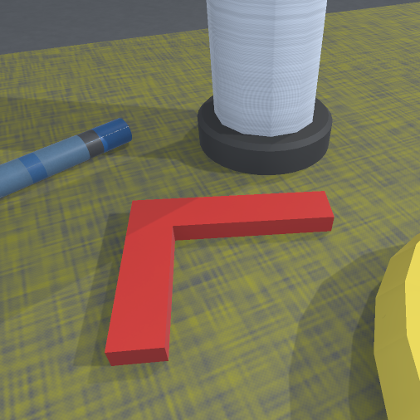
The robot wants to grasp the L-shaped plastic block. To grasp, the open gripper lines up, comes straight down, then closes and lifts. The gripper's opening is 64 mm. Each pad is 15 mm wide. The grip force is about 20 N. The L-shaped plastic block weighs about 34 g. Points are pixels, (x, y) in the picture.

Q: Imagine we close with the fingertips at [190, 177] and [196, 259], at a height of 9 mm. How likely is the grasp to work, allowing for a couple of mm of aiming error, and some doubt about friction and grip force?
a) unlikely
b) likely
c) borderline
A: c
